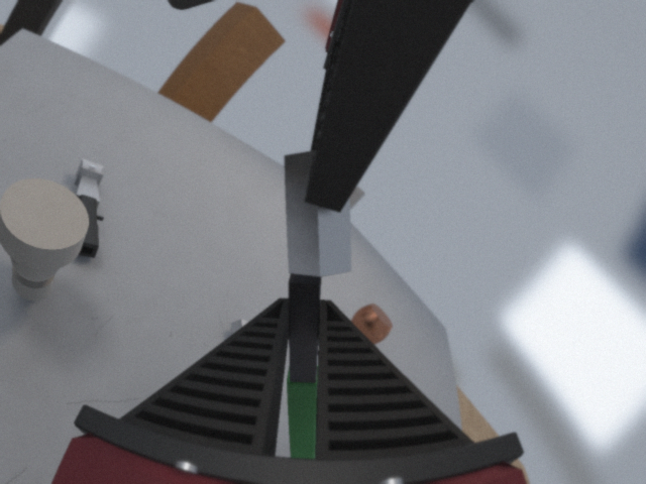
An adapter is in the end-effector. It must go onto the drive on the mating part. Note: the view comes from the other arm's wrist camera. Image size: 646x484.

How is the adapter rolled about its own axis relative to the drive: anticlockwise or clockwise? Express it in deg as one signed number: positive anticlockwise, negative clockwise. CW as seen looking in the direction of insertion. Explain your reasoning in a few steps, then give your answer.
Across its leading end, its midline runs from (290,270) to (349,268)
Matched to the drive, that would run from (290,269) to (349,268)
So it's rolled about 1° anticlockwise
Final answer: 1
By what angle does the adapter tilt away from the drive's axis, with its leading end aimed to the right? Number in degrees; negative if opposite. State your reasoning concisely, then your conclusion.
Leading end at (320,269)
10 mm back along its center line: (318,235)
If it were straight, that would be at (321,236)
The difference has a component of 2.5 px to the left
At about 3.46 px/mm, that's 2.5 / 3.46 = 0.7 mm
Its back end leans asin(0.7 / 10) = 4° that way, so its leading end points to the right
Final answer: 4
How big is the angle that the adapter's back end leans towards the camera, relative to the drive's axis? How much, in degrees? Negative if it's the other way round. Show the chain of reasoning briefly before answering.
If it were straight, the adapter would be seen about 68° from end-on
It's seen about 78° from end-on
Its back end leans 78 - 68 = 10° further from the camera, so its leading end points nearer to the camera
Final answer: -10
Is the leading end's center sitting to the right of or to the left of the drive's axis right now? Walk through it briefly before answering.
Leading end at (320,269), drive at (305,276)
Gap along the axis ≈ 2.7 mm
Pushed straight on, it lands at (319,277)
Its miss has a component of 14.1 px to the right
Scale that way ≈ 3.33 px/mm
Offset = 14.1 / 3.33 = 4.2 mm
Final answer: right
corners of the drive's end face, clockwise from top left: (291,270), (321,271), (321,284), (288,282)
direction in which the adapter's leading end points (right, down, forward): [0.03, 0.99, 0.13]
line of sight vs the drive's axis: 67 deg
